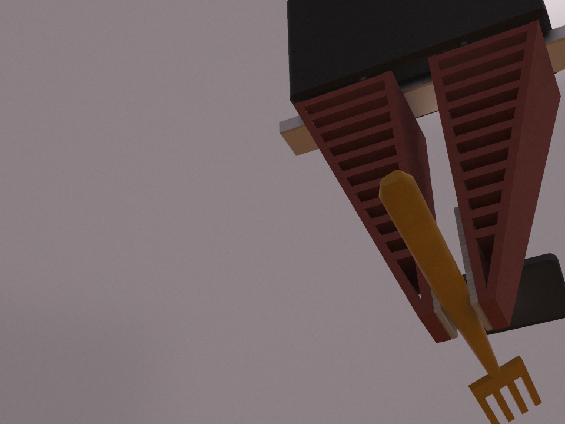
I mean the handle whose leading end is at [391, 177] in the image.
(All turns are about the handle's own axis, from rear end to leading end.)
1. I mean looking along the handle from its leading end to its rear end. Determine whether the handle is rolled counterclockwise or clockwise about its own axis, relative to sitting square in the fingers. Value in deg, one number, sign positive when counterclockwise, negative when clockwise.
21
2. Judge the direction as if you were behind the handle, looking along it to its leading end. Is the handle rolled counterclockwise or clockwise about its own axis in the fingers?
Clockwise
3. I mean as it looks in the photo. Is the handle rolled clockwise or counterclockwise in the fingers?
Counterclockwise
